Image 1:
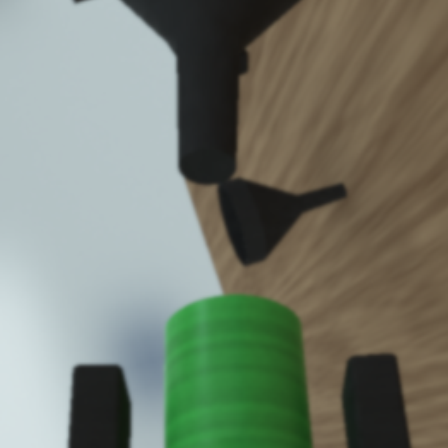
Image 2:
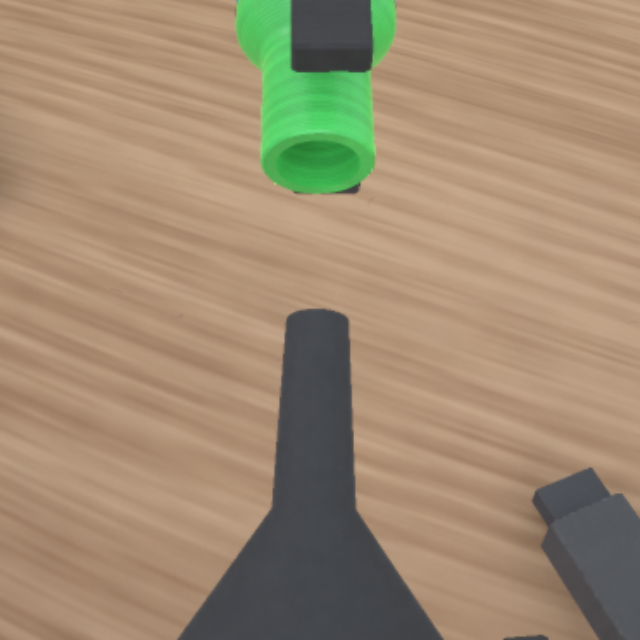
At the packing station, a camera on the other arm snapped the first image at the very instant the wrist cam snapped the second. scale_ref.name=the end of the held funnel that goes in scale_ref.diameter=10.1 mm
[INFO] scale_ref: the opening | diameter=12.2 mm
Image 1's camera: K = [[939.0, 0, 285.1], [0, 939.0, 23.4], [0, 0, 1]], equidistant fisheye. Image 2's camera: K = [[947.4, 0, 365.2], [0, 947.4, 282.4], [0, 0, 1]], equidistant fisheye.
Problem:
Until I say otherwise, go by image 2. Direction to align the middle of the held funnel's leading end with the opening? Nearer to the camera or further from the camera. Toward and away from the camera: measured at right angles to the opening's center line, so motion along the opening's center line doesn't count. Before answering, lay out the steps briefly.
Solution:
Image 2: leading end at (317, 321), opening at (318, 164)
Image 1: leading end at (207, 167), opening at (233, 329)
Let g be the gap along the axis, d the offset away from image 2's camera, and s the offset to the right in image 2
s ≈ -0.5 mm
In image 2 it looks 20.0 mm out along the axis: 0.83 g + 0.55 d = 20.0
In image 1 it looks -2.7 mm across the axis (right is positive): 1.0 d - 0.02 s = -2.7
Solving: g = 25.9 mm, d = -2.7 mm
So: Further
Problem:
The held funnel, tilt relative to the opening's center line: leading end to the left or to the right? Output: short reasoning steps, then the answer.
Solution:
Leading end at (317, 321)
30 mm back along its center line: (313, 554)
If it were straight, that would be at (323, 554)
The difference has a component of 10.5 px to the left
At about 8.51 px/mm, that's 10.5 / 8.51 = 1.2 mm
Its tail end leans asin(1.2 / 30) = 2° that way, so its leading end points to the right
So: Right
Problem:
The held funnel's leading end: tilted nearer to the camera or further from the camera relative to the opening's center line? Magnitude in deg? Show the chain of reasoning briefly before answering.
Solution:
If it were straight, the held funnel would be seen about 66° from end-on
It's seen about 67° from end-on
Its tail end leans 67 - 66 = 1° further from the camera, so its leading end points nearer to the camera
So: Nearer, 1°
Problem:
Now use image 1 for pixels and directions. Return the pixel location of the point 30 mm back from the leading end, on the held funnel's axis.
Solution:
(208, 20)
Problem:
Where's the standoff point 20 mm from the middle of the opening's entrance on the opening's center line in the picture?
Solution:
(228, 202)
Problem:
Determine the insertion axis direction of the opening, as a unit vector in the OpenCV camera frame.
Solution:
[0.07, 0.65, -0.76]
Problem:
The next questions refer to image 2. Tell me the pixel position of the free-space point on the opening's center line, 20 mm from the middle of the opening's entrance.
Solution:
(320, 290)
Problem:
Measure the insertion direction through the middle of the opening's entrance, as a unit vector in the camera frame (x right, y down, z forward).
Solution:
[-0.04, -0.89, 0.44]
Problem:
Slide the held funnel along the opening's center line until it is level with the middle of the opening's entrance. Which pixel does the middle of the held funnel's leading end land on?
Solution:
(314, 154)
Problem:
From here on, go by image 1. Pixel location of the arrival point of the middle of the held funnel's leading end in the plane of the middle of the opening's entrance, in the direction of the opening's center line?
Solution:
(210, 327)
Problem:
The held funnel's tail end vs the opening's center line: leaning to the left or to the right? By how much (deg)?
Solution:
Right, 1°
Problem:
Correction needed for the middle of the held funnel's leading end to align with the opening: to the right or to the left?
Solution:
Right
